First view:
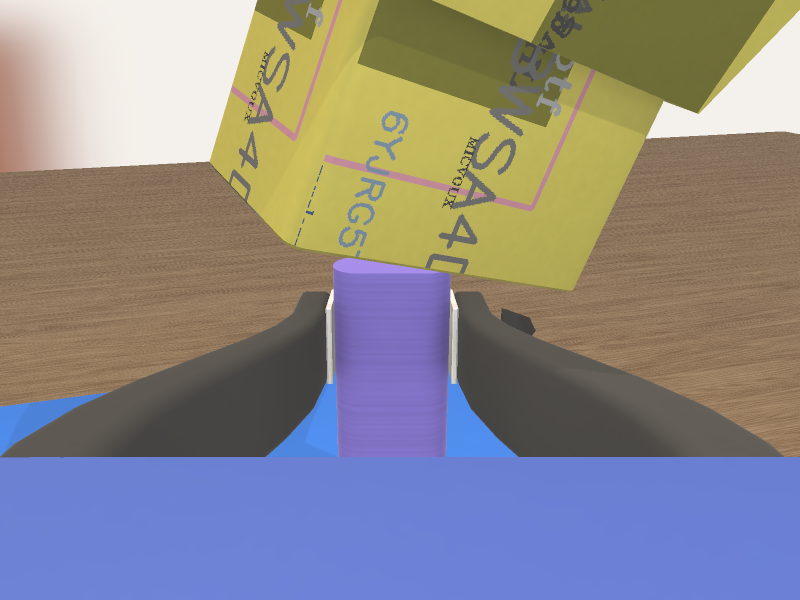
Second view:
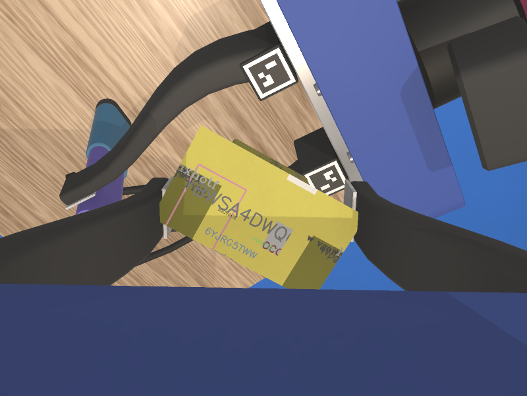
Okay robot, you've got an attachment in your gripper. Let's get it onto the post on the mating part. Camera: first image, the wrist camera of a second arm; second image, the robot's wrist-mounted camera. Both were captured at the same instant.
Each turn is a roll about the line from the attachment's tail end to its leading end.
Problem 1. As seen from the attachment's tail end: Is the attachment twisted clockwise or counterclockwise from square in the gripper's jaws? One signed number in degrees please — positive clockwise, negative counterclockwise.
+28

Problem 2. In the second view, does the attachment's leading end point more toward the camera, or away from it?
away
